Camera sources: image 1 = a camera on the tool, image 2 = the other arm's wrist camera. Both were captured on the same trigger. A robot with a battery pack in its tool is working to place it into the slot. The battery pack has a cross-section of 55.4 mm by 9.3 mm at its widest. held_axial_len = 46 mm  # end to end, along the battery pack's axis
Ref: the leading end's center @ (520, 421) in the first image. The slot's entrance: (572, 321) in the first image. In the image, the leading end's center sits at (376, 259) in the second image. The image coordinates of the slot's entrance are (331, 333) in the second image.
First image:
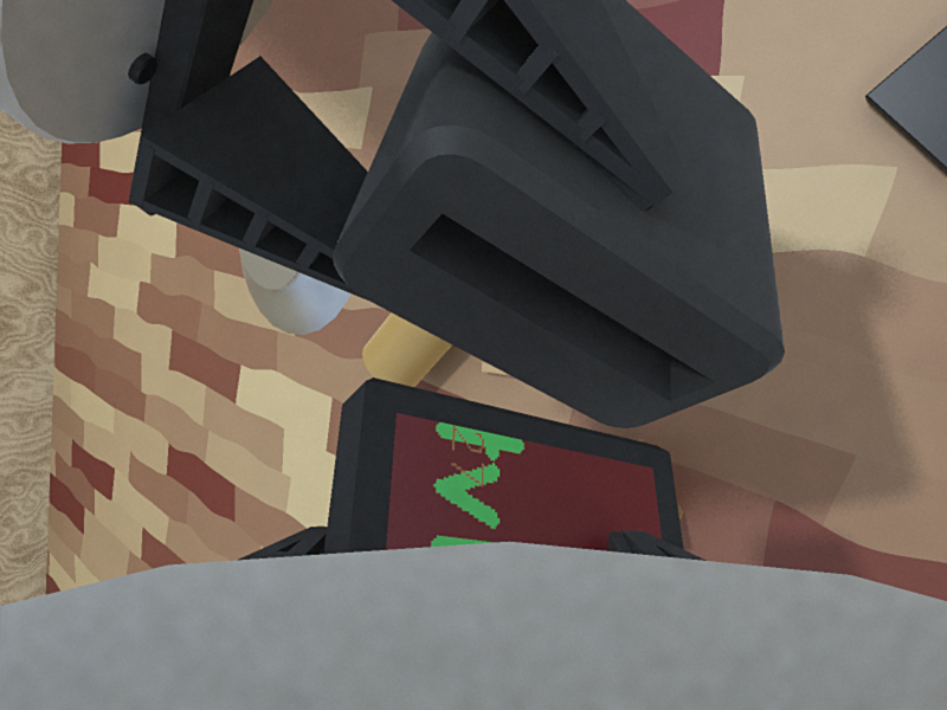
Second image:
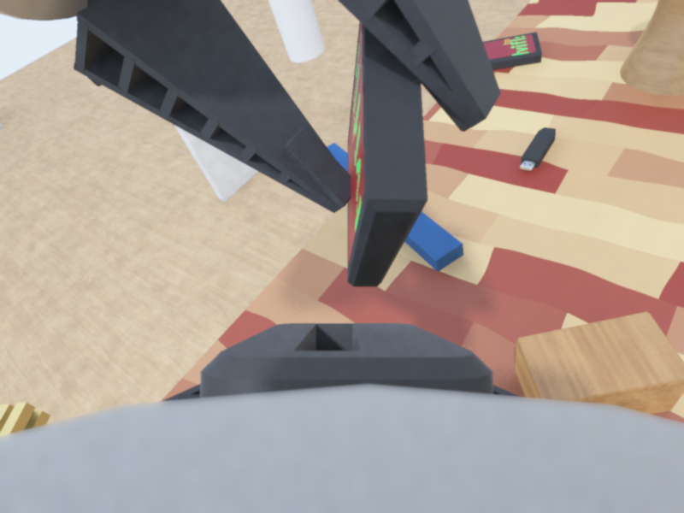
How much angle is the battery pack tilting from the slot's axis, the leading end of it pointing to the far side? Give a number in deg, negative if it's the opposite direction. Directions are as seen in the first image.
-7
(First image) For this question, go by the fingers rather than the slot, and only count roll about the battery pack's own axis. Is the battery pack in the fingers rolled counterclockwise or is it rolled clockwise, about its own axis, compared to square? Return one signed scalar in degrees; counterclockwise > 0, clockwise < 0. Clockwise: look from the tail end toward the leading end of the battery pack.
-30
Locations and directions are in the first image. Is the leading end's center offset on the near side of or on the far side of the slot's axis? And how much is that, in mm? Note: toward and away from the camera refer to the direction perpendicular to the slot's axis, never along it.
Far side, 7 mm
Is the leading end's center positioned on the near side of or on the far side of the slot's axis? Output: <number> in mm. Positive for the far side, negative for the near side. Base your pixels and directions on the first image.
+7
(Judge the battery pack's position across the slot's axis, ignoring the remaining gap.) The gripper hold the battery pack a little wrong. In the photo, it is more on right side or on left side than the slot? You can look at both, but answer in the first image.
Left side
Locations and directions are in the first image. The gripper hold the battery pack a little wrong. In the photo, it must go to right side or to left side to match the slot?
Right side
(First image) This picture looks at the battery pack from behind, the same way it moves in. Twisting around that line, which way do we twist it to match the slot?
Clockwise.
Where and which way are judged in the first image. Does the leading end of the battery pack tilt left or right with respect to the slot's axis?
Left
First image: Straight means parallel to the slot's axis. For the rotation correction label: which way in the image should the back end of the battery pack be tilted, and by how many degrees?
Left, 10°
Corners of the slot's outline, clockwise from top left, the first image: (442, 213), (715, 382), (670, 401), (409, 250)
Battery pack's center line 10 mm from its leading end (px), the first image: (522, 484)
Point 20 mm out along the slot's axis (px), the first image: (559, 430)
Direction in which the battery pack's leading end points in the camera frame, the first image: [0.01, -0.89, 0.46]
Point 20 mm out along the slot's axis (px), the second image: (331, 239)
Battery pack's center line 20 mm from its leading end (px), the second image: (374, 174)
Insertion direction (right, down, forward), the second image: [0.00, 1.00, -0.08]
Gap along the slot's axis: 16 mm
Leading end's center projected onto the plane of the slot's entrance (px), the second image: (377, 333)
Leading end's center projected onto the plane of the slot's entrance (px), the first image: (533, 342)
